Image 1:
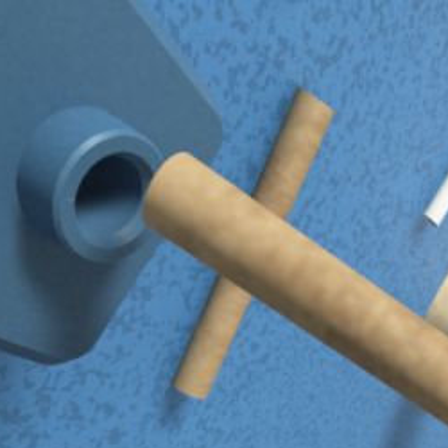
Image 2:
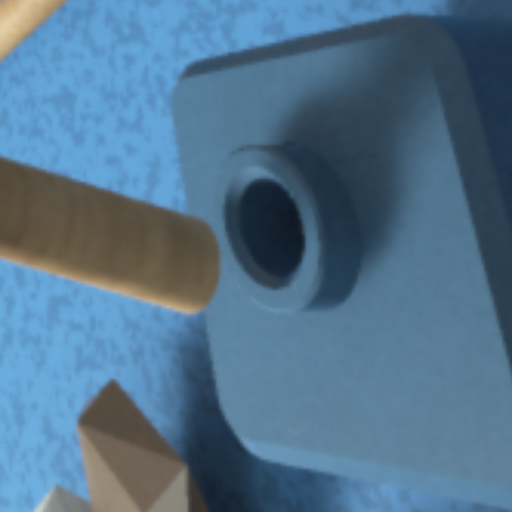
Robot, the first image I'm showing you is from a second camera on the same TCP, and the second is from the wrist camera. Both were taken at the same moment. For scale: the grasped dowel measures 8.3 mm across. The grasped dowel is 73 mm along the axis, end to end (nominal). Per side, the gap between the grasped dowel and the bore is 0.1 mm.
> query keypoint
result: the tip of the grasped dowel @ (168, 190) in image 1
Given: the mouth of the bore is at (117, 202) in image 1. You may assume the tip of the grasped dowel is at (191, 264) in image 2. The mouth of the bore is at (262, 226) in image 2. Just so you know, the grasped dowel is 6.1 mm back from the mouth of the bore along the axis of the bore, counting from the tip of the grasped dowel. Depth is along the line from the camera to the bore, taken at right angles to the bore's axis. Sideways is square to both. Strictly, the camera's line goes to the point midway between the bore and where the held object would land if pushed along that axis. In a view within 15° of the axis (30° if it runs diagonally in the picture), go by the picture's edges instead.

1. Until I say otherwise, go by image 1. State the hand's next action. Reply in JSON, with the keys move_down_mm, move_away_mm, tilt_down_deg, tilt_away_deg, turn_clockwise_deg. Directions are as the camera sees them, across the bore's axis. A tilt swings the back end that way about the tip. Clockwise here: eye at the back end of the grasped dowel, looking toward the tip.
{"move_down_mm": 3.8, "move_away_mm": 2.7, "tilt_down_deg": -1, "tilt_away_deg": -15, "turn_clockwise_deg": 0}
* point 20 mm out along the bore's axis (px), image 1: (276, 305)
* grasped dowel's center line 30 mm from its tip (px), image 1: (422, 364)
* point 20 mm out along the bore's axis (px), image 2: (83, 232)
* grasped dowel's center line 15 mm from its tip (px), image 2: (54, 223)
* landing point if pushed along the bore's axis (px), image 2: (243, 262)
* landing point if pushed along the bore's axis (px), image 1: (118, 157)
